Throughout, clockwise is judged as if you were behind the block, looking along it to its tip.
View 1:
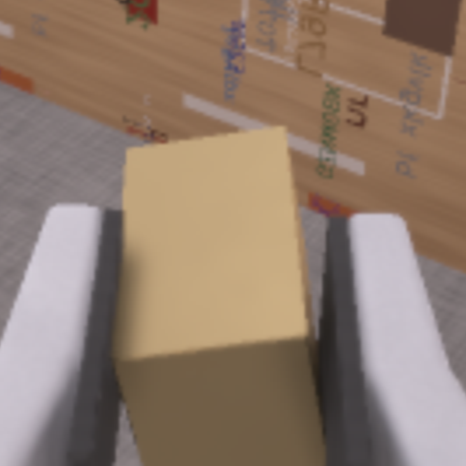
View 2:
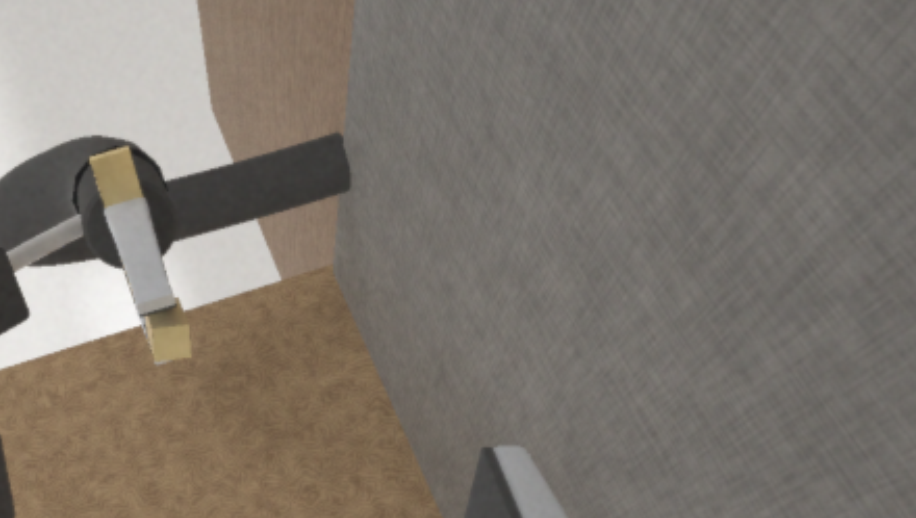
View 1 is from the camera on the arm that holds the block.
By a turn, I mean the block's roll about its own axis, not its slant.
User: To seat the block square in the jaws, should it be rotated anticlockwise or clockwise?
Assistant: Clockwise
